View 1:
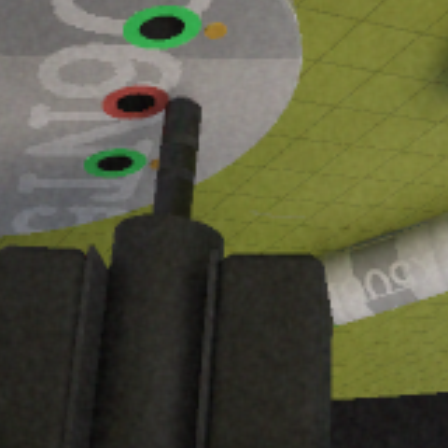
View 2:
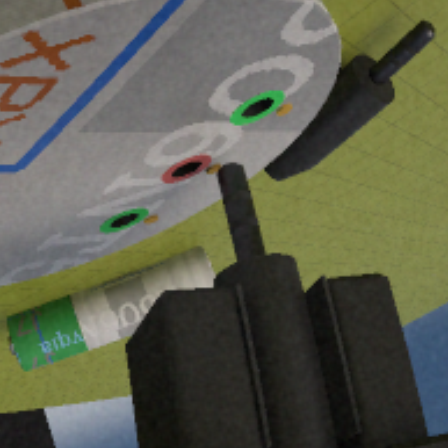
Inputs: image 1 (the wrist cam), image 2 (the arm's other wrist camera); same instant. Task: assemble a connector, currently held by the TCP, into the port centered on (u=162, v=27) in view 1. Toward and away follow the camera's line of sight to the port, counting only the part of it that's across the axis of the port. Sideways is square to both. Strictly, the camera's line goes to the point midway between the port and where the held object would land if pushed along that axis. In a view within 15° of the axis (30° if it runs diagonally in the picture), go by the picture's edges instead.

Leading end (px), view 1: (184, 103)
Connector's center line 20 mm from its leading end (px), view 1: (162, 301)
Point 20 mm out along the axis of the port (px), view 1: (192, 243)
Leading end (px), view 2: (229, 167)
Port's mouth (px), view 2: (257, 107)
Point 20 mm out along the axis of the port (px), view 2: (331, 271)
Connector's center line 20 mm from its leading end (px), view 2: (265, 322)
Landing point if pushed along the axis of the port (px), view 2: (223, 155)
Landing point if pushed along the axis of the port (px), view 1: (182, 87)
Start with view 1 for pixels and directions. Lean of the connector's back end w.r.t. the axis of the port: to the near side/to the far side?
Near side
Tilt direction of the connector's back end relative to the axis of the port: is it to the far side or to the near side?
Near side
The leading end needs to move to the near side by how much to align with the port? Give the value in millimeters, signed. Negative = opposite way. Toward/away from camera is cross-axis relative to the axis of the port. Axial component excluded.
11.0
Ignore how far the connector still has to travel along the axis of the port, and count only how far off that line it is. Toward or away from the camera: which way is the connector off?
Away from the camera
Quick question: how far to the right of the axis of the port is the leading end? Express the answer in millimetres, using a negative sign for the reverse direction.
1.1
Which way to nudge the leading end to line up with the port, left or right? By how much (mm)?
1.1 mm left
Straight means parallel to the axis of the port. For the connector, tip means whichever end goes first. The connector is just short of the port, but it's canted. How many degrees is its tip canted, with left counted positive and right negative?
-13°
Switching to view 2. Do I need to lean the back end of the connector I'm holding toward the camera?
No.
